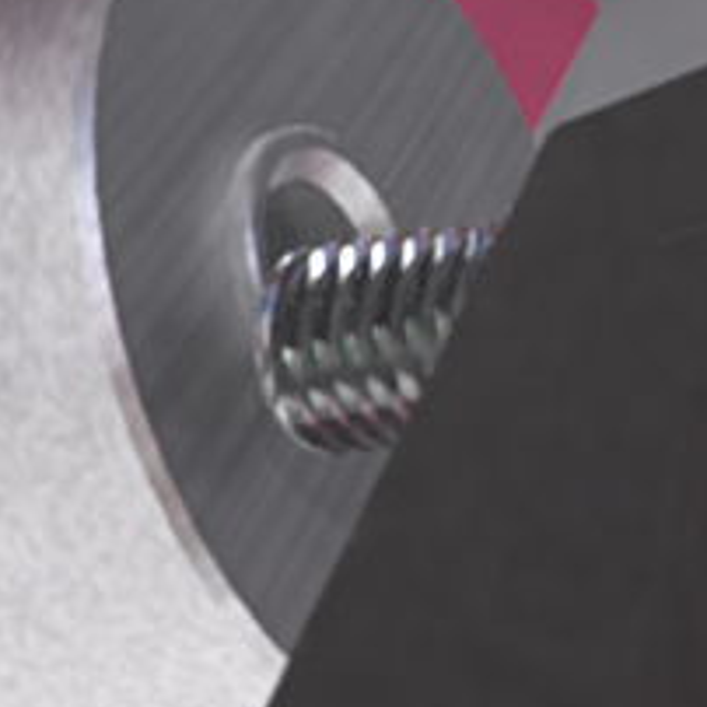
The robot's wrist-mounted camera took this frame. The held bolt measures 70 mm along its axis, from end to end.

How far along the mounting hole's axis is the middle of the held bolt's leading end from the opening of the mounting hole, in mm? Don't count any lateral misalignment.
4 mm
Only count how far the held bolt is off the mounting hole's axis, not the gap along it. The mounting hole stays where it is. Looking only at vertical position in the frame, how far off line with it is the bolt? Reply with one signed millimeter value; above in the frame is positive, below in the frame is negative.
-5 mm
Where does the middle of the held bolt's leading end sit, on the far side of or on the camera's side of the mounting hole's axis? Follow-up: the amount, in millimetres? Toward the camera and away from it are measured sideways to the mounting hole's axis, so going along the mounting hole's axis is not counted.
13 mm to the camera's side
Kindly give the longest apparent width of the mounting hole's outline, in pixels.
213
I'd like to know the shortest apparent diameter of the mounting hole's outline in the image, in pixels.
109
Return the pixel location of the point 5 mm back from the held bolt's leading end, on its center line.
[375, 343]
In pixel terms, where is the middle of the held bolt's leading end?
[318, 348]
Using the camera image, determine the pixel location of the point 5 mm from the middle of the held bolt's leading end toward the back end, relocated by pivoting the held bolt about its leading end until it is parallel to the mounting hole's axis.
[377, 332]
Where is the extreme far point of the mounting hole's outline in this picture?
[394, 261]
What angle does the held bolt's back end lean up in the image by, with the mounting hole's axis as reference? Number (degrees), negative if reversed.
-8
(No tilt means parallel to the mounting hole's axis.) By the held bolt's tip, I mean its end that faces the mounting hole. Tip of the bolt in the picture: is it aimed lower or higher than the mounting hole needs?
higher
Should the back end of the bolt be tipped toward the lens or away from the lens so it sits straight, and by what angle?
Away from the lens, 7°
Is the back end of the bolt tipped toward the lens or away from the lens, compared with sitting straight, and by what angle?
Toward the lens, 7°
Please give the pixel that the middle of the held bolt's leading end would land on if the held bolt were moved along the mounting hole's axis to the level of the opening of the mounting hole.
[276, 360]
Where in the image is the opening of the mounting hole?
[343, 274]
